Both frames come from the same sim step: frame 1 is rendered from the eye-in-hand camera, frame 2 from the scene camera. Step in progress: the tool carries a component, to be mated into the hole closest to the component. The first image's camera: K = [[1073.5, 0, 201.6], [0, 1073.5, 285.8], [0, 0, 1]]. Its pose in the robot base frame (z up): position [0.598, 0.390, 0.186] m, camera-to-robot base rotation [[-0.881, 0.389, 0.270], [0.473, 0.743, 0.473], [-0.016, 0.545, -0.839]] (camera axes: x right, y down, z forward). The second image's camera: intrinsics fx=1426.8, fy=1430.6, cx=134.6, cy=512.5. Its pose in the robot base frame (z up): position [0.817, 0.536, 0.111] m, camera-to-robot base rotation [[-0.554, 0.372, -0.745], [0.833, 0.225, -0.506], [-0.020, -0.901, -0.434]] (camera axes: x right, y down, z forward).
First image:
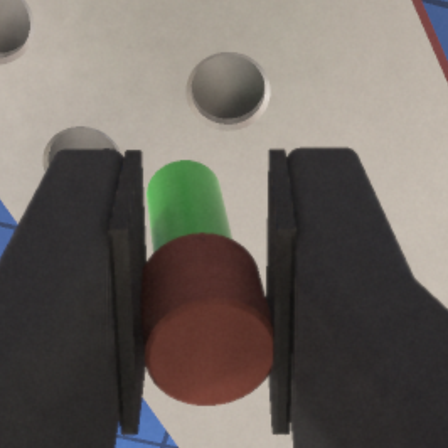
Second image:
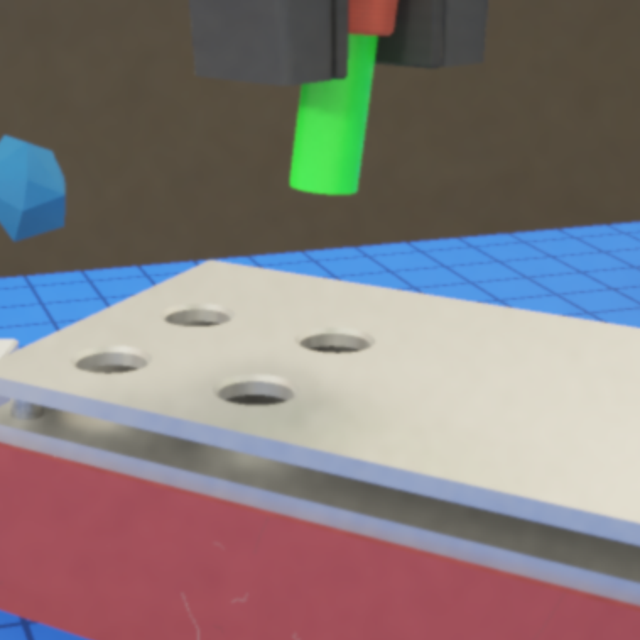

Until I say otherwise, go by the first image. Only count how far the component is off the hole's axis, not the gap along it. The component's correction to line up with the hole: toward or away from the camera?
Toward
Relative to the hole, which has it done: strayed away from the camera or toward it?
away
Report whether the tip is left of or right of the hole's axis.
Left
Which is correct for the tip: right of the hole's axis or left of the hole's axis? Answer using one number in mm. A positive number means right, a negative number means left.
-5.7
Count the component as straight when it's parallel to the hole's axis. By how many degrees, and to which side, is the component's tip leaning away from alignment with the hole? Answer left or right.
6 degrees, left
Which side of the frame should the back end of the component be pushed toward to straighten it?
Left
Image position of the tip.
(183, 193)
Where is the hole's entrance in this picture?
(228, 92)
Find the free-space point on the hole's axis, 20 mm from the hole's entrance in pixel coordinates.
(228, 152)
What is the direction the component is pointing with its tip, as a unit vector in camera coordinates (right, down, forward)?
[-0.10, -0.54, 0.84]
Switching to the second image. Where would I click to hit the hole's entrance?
(335, 340)
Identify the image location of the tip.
(323, 187)
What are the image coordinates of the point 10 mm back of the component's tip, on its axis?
(332, 115)
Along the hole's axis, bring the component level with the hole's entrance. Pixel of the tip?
(317, 353)
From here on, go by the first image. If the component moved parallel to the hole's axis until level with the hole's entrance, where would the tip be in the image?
(188, 114)
